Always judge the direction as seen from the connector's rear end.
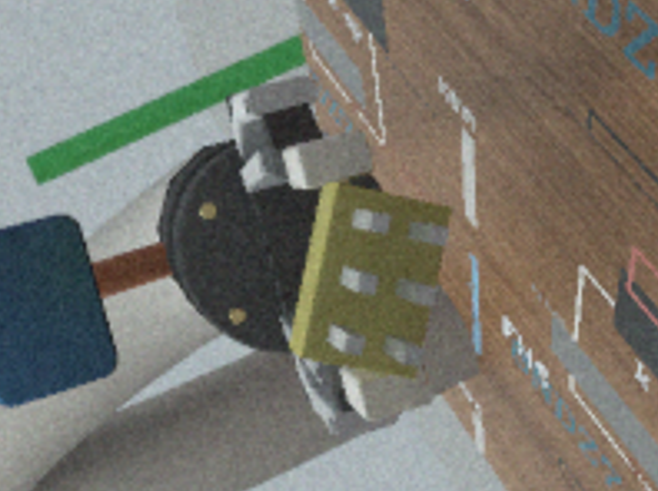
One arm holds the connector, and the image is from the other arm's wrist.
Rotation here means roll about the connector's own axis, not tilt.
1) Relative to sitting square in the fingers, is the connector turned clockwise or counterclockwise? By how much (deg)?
Counterclockwise, 27°
